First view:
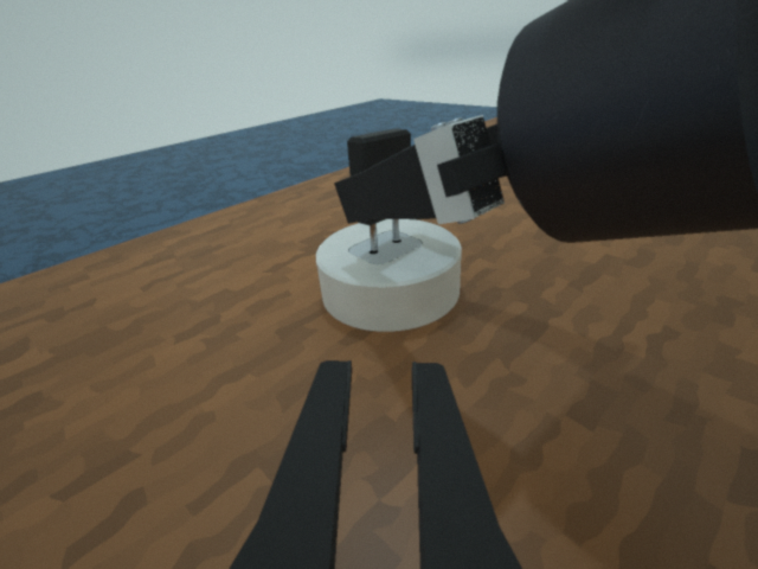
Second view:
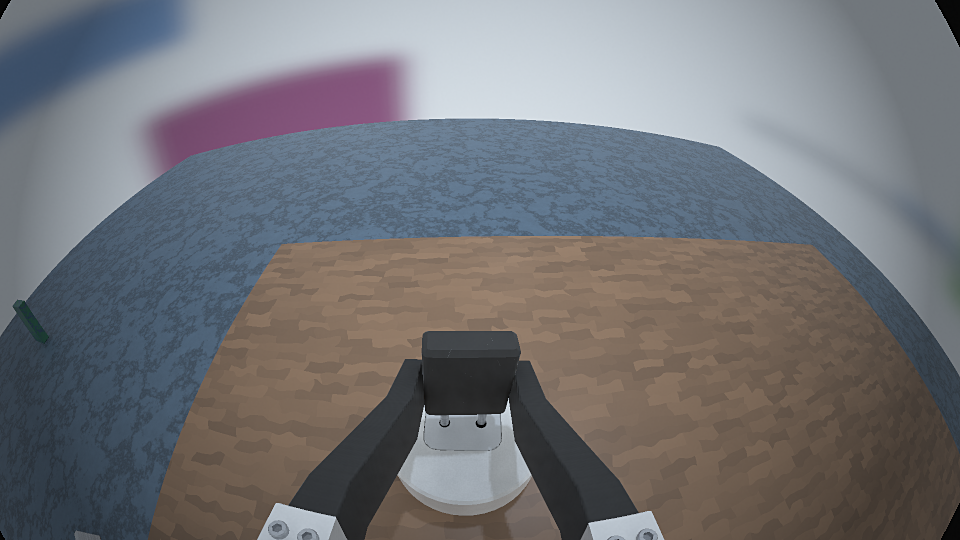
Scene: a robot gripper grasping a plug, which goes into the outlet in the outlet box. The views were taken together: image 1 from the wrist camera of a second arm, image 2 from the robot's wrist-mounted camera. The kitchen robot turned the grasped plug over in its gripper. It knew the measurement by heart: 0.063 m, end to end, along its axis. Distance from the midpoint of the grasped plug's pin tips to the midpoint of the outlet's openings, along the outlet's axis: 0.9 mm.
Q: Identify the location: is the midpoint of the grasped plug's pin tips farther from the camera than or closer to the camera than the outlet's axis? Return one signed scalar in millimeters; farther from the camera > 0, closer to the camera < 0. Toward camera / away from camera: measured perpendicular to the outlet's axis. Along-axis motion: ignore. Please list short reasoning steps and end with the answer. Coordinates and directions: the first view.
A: The first view: tip at (385, 245), outlet at (385, 246)
The second view: tip at (462, 422), outlet at (462, 423)
Let g be the gap along the axis, d the offset away from the first view's camera, and s the offset to the right in the first view
s ≈ 0.1 mm
In the first view it looks 0.8 mm out along the axis: 0.9 g + 0.44 d = 0.8
In the second view it looks 0.0 mm across the axis (right is positive): 0.69 d + 0.72 s = 0.0
Solving: g = 0.9 mm, d = -0.1 mm
Answer: -0.1

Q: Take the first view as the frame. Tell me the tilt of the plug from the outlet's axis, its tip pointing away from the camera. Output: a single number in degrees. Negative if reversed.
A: -5

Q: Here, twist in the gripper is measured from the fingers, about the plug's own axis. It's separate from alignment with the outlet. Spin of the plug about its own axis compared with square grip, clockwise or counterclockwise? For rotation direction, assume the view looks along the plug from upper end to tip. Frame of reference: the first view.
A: counterclockwise

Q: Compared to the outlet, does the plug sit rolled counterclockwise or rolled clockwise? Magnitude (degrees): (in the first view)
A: counterclockwise, 5°

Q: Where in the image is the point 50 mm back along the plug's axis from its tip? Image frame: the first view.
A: (381, 158)

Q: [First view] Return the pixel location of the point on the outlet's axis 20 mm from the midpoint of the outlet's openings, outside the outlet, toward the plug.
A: (383, 215)

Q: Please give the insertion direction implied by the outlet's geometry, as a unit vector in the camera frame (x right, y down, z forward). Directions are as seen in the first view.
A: [0.07, 0.85, 0.53]

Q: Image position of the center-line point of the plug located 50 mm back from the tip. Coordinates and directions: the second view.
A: (469, 362)

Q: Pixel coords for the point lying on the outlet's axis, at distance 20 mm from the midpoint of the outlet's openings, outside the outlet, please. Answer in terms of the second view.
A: (462, 404)

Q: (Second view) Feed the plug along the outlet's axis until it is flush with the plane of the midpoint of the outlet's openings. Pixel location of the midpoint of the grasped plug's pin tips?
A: (462, 423)

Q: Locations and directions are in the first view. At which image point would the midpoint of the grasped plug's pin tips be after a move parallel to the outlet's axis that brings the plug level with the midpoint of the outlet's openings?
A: (385, 246)

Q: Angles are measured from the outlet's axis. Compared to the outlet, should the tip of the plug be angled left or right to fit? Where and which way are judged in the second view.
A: Right.

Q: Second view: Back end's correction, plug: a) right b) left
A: b
